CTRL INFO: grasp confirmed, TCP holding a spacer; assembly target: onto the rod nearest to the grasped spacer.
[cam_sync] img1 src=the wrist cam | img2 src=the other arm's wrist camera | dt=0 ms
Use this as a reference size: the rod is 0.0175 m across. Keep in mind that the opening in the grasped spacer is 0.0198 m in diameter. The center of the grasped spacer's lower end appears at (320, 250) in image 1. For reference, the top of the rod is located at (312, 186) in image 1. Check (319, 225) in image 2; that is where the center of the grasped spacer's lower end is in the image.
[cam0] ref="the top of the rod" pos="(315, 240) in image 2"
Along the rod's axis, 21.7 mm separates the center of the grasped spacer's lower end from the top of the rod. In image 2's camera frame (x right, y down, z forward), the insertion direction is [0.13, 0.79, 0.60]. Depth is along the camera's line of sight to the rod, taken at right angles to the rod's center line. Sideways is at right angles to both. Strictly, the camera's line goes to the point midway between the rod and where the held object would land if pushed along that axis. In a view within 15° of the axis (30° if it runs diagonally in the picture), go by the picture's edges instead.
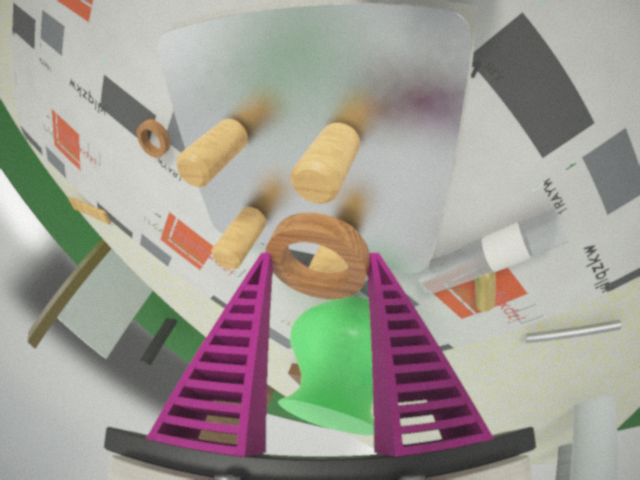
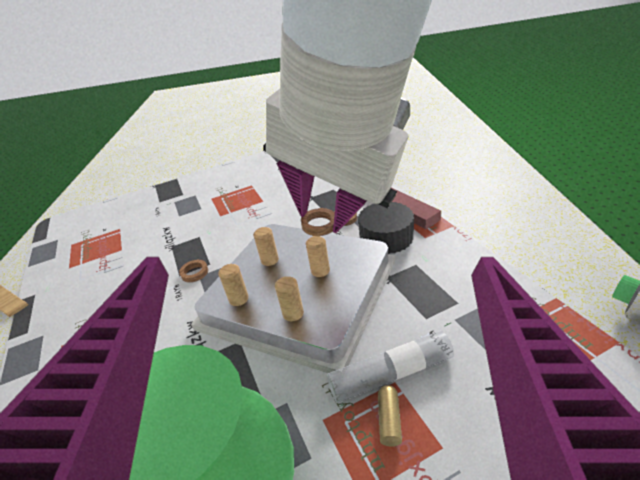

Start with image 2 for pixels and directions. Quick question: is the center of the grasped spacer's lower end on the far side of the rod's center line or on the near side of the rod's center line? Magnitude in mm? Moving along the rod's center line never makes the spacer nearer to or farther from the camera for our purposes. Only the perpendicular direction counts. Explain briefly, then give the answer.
Image 2: leading end at (319, 225), rod at (315, 240)
Image 1: leading end at (320, 250), rod at (312, 186)
Let g be the gap along the axis, d the offset away from image 2's camera, and s the offset to the right in image 2
s ≈ 5.4 mm
In image 2 it looks 11.3 mm out along the axis: 0.8 g + 0.6 d - 0.01 s = 11.3
In image 1 it looks 11.5 mm across the axis (right is positive): -0.87 d + 0.5 s = 11.5
Solving: g = 21.8 mm, d = -10.1 mm
So: 10.1 mm to the near side

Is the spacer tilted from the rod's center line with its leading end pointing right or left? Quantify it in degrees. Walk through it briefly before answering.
Leading end at (319, 225)
10 mm back along its center line: (318, 215)
If it were straight, that would be at (317, 214)
The difference has a component of 0.7 px right
At about 1.28 px/mm, that's 0.7 / 1.28 = 0.5 mm
Its back end leans asin(0.5 / 10) = 3° that way, so its leading end points left
So: 3° left

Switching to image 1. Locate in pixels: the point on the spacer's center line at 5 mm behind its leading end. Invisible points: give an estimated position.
(315, 263)

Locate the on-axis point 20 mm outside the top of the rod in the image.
(288, 225)

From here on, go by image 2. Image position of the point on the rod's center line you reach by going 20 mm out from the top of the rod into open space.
(312, 221)

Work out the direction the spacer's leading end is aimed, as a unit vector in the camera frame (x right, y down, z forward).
[0.07, 0.78, 0.62]

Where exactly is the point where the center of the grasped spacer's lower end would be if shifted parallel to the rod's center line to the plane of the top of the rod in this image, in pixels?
(322, 246)

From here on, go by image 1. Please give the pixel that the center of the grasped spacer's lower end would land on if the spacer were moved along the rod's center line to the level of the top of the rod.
(341, 205)

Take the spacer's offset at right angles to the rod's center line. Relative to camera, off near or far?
Far

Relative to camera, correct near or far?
Near
